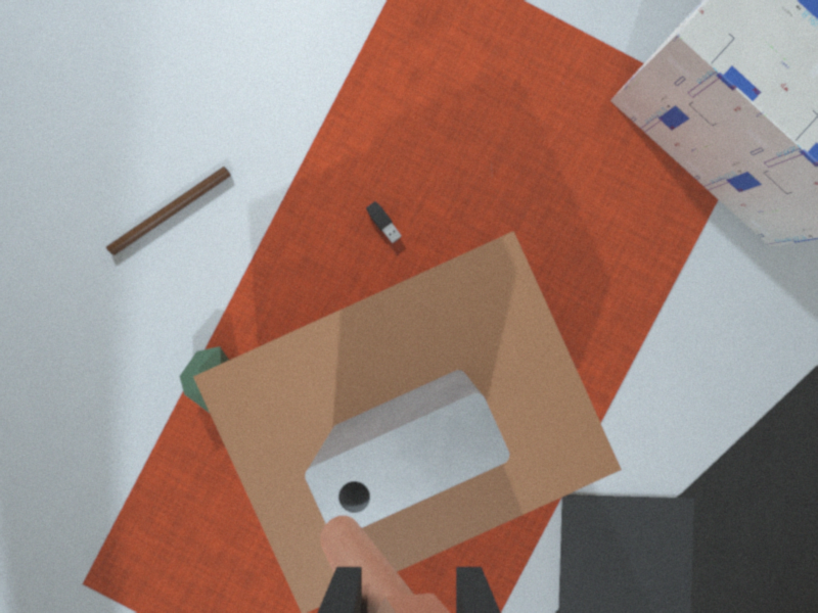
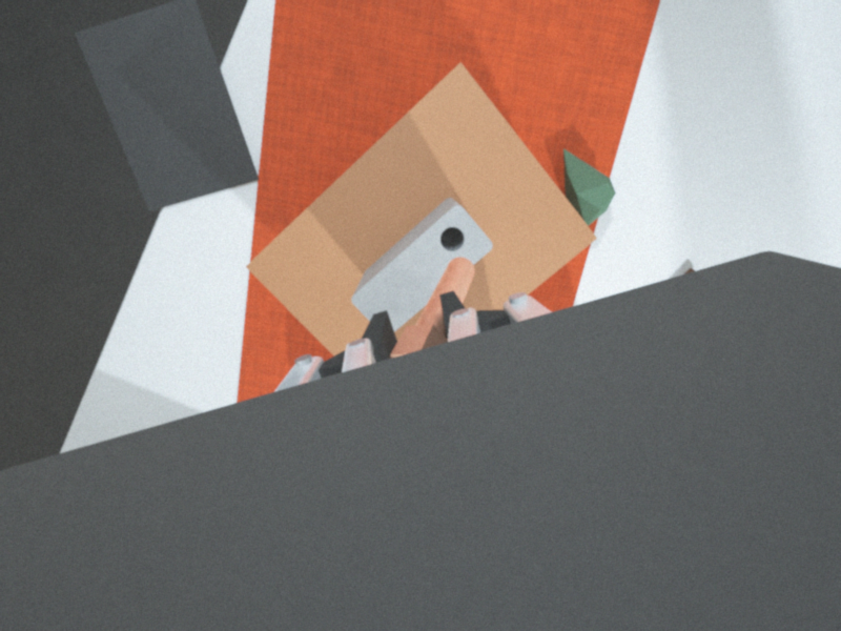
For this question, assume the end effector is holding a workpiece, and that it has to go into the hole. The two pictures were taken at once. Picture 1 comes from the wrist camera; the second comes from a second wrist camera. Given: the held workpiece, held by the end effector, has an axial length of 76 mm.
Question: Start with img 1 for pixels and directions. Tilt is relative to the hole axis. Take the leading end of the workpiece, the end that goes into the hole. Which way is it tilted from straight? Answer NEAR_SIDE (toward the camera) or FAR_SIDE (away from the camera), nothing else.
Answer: FAR_SIDE

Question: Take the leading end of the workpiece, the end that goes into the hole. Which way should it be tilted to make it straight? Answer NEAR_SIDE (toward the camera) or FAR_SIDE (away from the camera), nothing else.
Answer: NEAR_SIDE

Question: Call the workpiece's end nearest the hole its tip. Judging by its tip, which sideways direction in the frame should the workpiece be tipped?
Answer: Right

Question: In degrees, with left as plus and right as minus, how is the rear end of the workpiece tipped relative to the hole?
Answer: -16°

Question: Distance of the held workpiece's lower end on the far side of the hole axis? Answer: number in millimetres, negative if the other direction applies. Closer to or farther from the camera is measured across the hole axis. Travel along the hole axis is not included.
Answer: -6.6

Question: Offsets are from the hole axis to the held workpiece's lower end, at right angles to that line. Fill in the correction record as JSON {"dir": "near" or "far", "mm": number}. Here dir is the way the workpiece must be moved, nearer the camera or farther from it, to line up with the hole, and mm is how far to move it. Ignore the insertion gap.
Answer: {"dir": "far", "mm": 6.6}
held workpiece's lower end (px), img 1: [340, 536]
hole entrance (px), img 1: [354, 497]
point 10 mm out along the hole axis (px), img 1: [351, 508]
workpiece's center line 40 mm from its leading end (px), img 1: [377, 596]
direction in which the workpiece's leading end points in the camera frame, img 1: [-0.32, 0.13, 0.94]
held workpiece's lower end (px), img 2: [460, 270]
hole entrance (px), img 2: [452, 239]
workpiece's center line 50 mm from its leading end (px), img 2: [431, 331]
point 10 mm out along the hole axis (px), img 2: [453, 242]
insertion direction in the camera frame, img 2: [-0.01, -0.28, 0.96]
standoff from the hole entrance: 44.8 mm
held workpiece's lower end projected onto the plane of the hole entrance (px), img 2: [453, 252]
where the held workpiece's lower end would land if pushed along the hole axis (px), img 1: [357, 479]

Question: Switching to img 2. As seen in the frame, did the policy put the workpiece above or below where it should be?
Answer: Below

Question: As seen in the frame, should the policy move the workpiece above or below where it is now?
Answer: Above
